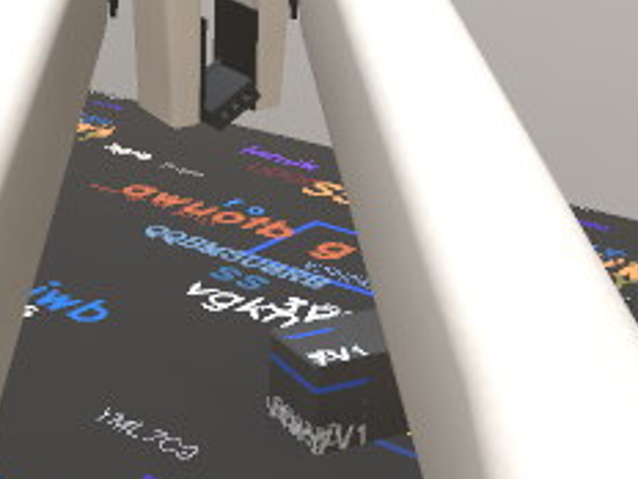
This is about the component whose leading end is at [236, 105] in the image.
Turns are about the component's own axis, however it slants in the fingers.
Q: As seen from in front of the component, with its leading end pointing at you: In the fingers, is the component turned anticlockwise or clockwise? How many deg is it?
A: anticlockwise, 29°

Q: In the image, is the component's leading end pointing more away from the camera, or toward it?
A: toward

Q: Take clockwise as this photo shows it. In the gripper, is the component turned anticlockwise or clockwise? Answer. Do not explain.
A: anticlockwise
